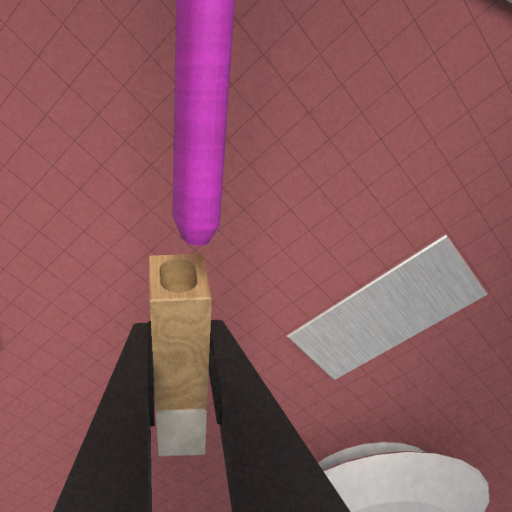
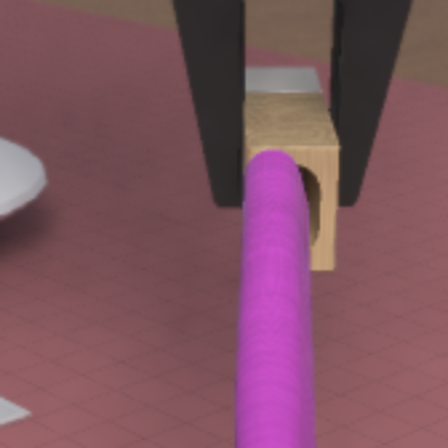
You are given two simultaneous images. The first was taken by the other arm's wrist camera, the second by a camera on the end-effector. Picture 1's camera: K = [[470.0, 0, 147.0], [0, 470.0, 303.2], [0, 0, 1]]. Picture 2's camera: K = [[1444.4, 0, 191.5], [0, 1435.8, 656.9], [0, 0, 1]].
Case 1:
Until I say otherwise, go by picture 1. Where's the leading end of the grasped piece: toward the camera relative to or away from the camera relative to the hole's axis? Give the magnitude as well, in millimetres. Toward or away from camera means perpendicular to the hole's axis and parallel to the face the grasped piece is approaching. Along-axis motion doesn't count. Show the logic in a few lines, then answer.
Picture 1: leading end at (194, 239), hole at (178, 274)
Picture 2: leading end at (277, 180), hole at (291, 211)
Let g be the gap along the axis, d the offset away from picture 1's camera, and s the offset to the right in picture 1
s ≈ 3.5 mm
In picture 1 it looks 7.0 mm out along the axis: 0.83 g + 0.56 d - 0.01 s = 7.0
In picture 2 it looks -4.4 mm out along the axis: 0.28 g + 0.92 d - 0.26 s = -4.4
Solving: g = 13.9 mm, d = -8.0 mm
Answer: toward, 8.0 mm

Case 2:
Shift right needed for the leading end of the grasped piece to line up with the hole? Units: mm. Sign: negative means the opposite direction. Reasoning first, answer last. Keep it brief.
Leading end at (194, 239), hole at (178, 274)
Gap along the axis ≈ 13.9 mm
Pushed straight in, it lands at (193, 295)
Its miss has a component of 15.8 px right
Scale that way ≈ 4.5 px/mm
Offset = 15.8 / 4.5 = 3.5 mm
Answer: -3.5

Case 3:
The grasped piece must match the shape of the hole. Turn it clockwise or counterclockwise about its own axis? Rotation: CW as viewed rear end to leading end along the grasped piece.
clockwise

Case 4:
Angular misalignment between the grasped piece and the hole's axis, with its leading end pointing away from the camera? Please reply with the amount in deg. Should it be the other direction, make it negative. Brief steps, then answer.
If it were straight, the grasped piece would be seen about 60° from end-on
It's seen about 70° from end-on
Its rear end leans 70 - 60 = 10° away from the camera, so its leading end points toward the camera
Answer: -10
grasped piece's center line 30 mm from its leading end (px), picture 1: (201, 70)
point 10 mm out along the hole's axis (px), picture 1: (177, 236)
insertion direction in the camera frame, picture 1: [0.05, 0.79, 0.61]
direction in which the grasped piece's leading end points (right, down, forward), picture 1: [0.01, 0.89, 0.46]
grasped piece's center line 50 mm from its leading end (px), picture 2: (275, 378)
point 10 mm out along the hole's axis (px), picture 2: (295, 231)
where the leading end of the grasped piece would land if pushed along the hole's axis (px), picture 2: (272, 155)

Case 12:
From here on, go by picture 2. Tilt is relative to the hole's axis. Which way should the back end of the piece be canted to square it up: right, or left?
It should be canted right.

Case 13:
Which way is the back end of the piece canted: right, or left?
It's canted left.

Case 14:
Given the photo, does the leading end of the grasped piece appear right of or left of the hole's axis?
left
